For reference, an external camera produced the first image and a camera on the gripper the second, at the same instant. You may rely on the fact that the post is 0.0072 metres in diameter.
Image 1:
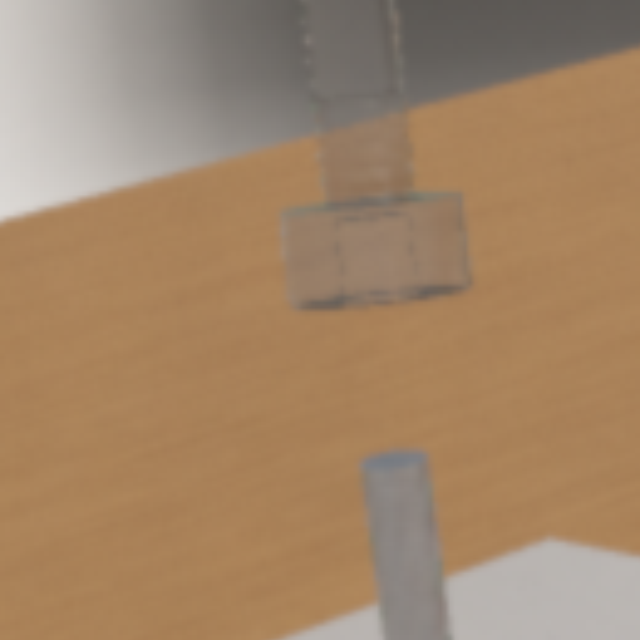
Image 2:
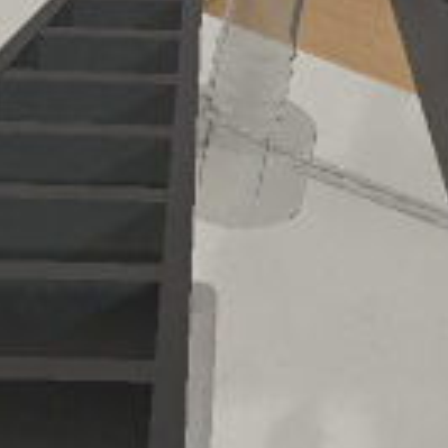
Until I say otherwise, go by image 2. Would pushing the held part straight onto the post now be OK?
No. Tilt the held part's tail end 7.6° to the left, pivoting on its lower end. Move the held part 4.3 mm to the left. Then push it straight on.
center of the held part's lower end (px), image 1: (381, 297)
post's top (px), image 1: (394, 459)
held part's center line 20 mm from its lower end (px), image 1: (359, 104)
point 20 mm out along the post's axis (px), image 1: (369, 271)
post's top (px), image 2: (190, 296)
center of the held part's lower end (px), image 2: (228, 187)
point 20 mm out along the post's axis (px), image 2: (195, 159)
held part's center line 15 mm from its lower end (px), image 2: (249, 81)
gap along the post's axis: 16.2 mm
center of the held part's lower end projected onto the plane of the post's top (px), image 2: (223, 298)
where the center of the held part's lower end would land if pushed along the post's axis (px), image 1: (400, 448)

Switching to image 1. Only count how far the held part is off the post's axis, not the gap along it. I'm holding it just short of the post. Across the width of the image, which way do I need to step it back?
To the left.
